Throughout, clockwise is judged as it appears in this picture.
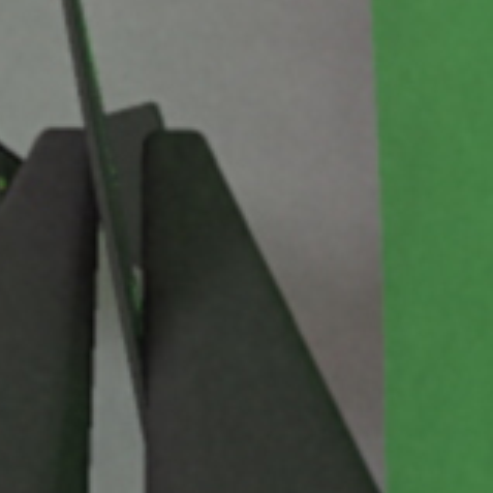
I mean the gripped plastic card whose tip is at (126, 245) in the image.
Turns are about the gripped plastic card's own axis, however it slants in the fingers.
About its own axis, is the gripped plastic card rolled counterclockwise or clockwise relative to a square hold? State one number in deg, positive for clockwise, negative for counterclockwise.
-11
